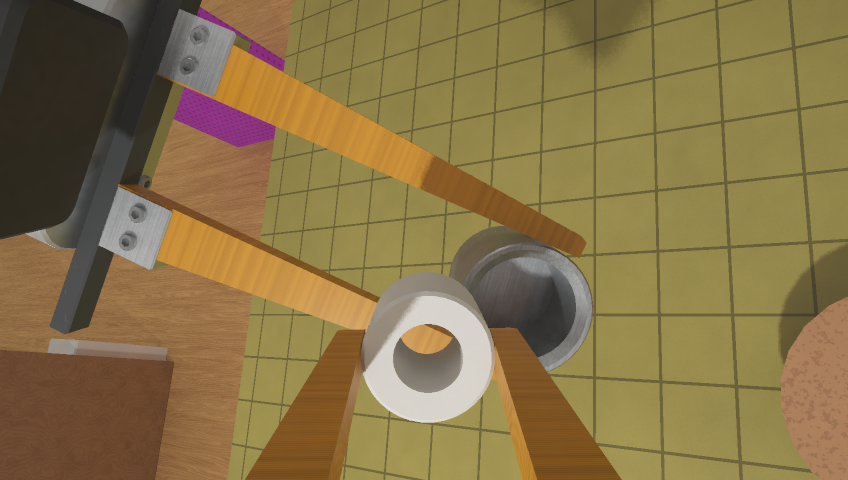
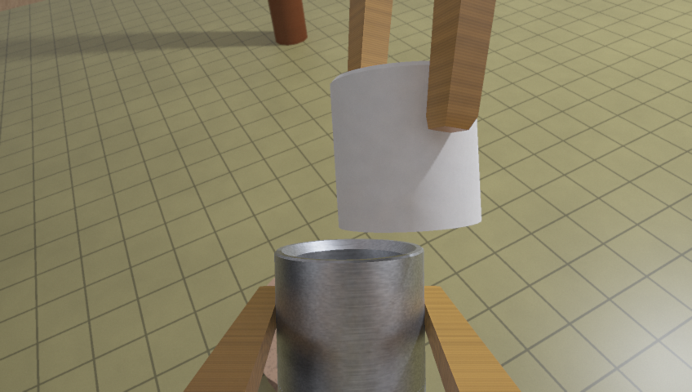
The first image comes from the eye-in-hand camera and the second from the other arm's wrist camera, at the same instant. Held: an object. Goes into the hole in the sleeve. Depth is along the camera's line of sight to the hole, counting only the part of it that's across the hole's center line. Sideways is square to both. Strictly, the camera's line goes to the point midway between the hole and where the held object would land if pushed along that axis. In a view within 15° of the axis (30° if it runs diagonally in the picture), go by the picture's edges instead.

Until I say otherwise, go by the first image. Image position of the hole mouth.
(525, 311)
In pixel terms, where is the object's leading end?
(426, 326)
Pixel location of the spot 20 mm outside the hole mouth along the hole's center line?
(544, 337)
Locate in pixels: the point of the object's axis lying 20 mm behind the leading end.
(427, 352)
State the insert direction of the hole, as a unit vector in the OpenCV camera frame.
[-0.01, -0.13, 0.99]
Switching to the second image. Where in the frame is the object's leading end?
(408, 222)
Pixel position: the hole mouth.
(348, 248)
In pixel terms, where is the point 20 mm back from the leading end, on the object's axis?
(401, 100)
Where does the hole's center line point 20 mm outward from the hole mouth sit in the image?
(346, 151)
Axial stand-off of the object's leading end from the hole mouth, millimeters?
7 mm
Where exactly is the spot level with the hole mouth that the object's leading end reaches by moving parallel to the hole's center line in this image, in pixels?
(409, 264)
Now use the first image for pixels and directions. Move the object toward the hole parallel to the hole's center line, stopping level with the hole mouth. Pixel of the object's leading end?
(426, 317)
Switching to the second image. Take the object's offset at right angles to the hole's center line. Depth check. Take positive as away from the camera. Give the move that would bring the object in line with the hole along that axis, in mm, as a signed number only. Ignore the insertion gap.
+19
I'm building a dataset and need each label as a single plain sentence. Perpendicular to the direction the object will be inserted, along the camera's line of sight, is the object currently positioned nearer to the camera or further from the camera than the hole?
It is positioned nearer to the camera.
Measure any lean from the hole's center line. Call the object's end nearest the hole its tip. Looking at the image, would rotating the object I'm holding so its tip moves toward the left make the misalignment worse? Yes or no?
No
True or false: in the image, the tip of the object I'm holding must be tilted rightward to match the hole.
False
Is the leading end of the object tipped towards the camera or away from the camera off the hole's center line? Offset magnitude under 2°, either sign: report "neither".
neither
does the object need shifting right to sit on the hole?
no
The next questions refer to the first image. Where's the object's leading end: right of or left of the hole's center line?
Left
